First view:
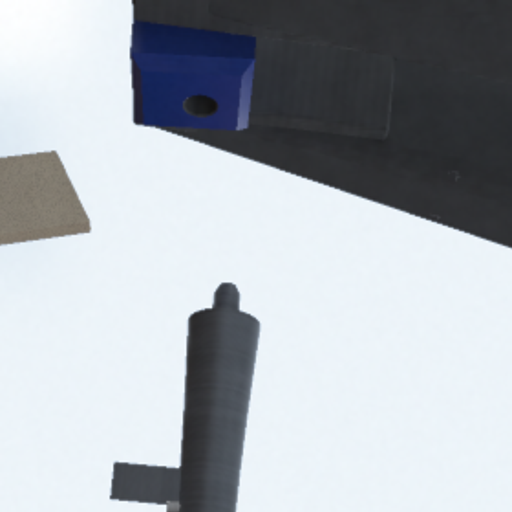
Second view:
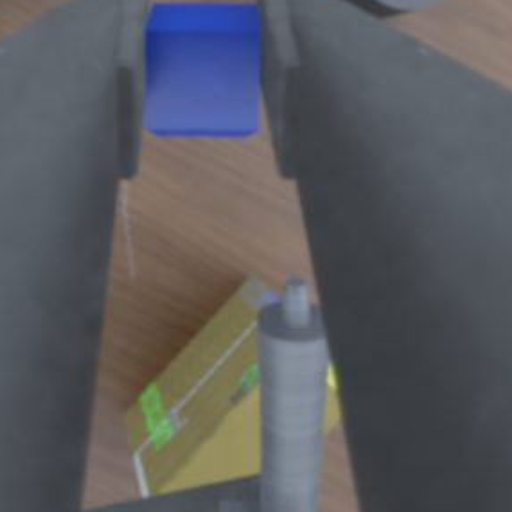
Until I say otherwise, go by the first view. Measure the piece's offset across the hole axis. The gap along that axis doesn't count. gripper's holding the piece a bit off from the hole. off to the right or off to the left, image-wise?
to the right
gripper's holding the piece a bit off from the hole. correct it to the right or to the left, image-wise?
to the left
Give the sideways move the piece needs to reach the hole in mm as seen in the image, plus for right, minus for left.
-6 mm
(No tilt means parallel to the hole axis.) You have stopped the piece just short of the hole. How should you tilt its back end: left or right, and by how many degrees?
Right, 2°
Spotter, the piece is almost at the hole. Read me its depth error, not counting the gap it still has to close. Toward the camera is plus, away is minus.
-13 mm
